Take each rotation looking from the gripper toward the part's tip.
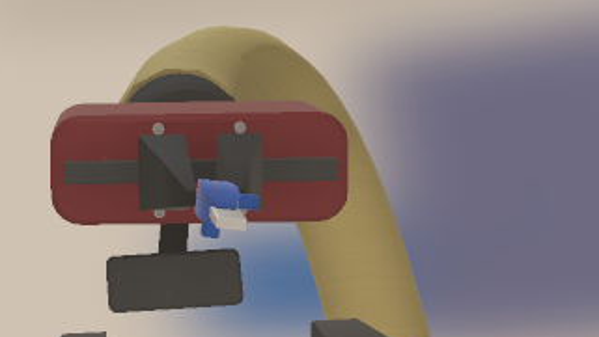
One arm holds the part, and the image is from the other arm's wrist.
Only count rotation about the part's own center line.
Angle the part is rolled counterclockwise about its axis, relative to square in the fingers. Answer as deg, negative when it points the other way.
7
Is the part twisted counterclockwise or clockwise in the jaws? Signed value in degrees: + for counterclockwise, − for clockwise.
7
